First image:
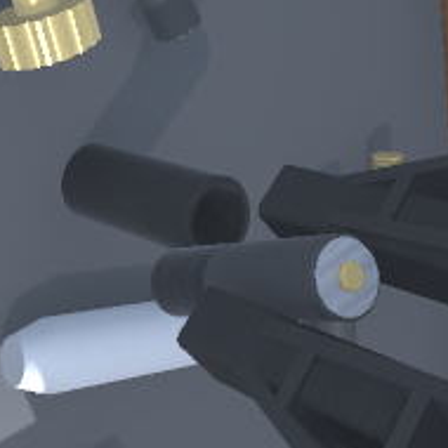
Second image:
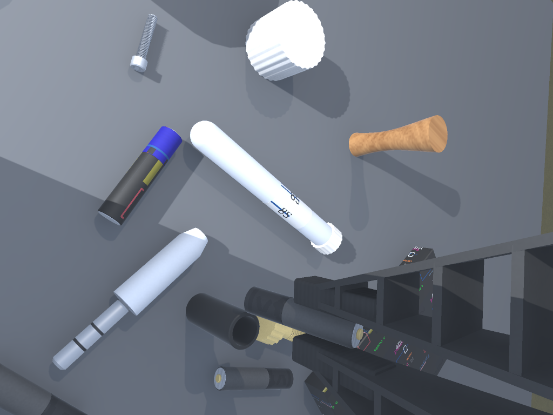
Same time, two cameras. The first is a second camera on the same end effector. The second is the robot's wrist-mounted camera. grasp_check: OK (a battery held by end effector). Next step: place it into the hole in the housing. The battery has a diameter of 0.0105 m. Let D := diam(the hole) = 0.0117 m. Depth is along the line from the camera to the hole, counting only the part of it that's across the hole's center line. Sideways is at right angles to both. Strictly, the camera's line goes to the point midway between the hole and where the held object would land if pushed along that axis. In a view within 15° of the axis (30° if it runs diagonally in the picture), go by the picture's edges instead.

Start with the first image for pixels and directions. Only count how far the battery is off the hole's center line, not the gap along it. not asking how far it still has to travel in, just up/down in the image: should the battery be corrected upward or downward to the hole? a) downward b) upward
b

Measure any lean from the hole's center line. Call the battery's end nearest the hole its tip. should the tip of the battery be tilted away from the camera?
no

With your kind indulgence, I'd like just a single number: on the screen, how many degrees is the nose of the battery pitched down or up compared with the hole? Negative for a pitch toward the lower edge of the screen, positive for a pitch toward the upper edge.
-11.5°

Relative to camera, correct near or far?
Far

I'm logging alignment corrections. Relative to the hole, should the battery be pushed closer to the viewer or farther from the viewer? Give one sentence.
It should be pushed farther from the viewer.
